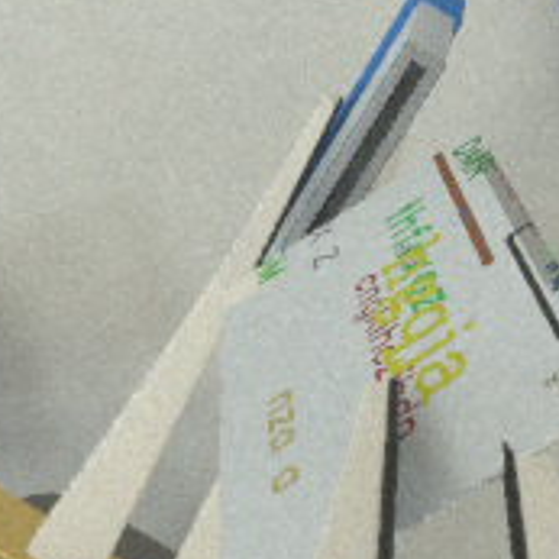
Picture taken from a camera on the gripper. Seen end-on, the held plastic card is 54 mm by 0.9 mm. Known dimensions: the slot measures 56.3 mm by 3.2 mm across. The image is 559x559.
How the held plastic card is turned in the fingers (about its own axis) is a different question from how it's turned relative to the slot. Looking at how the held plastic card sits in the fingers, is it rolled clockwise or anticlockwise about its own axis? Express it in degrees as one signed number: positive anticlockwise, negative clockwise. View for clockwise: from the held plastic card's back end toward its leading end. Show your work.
Across its leading end, its midline runs from (228, 287) to (471, 133)
Square in the fingers, that would run from (205, 218) to (492, 203)
So it's rolled about 30° anticlockwise
Answer: 30
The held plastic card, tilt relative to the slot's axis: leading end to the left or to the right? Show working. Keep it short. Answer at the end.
Leading end at (349, 210)
50 mm back along its center line: (385, 353)
If it were straight, that would be at (305, 345)
The difference has a component of 79.2 px to the right
At about 7.34 px/mm, that's 79.2 / 7.34 = 10.8 mm
Its back end leans asin(10.8 / 50) = 12° that way, so its leading end points to the left
Answer: left
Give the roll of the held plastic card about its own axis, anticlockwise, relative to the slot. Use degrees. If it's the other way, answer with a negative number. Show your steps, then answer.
Across its leading end, its midline runs from (228, 287) to (471, 133)
Matched to the slot, that would run from (278, 331) to (422, 88)
So it's rolled about 27° clockwise
Answer: -27
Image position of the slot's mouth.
(340, 192)
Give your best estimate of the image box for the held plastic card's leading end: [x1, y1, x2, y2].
[227, 131, 472, 289]
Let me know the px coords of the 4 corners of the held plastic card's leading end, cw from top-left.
(227, 285), (470, 131), (472, 135), (230, 289)
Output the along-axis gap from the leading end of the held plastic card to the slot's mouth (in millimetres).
5.2
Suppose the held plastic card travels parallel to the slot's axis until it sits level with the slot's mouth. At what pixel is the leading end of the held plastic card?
(353, 200)
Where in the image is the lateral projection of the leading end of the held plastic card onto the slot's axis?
(336, 202)
